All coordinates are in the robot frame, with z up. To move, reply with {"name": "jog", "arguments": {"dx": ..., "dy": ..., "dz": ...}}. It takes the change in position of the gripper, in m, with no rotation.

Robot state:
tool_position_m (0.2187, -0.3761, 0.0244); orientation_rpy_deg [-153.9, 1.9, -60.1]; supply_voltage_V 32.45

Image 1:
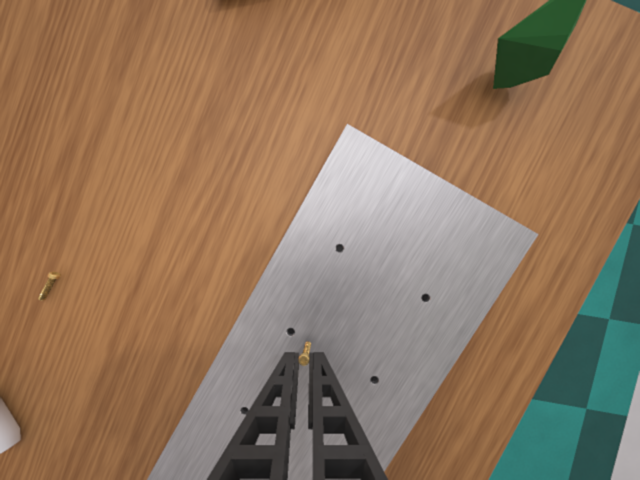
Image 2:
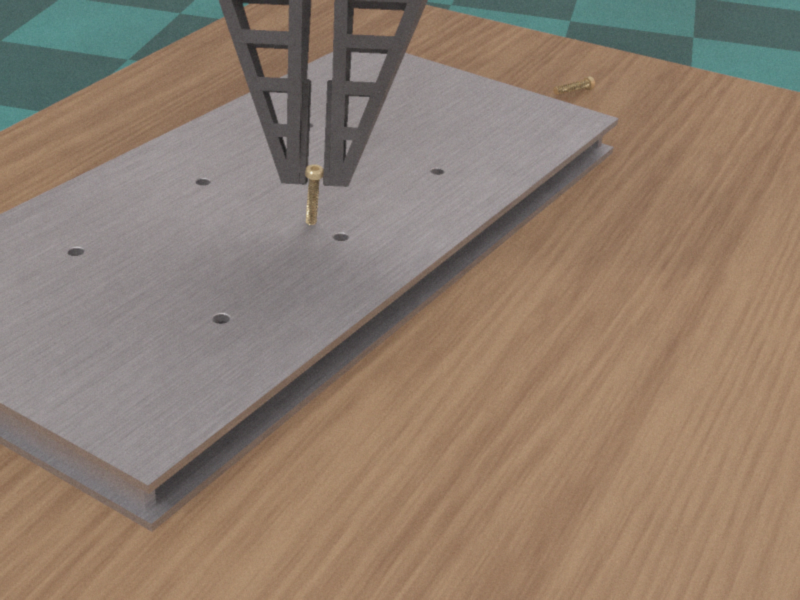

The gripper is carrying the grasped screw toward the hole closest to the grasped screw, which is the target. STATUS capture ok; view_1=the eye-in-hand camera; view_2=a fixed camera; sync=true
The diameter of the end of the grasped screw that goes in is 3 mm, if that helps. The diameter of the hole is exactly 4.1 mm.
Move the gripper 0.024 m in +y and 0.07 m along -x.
{"name": "jog", "arguments": {"dx": -0.0700, "dy": 0.0240, "dz": 0.0000}}
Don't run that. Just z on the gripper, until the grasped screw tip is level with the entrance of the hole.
{"name": "jog", "arguments": {"dx": 0.0000, "dy": 0.0000, "dz": -0.0003}}
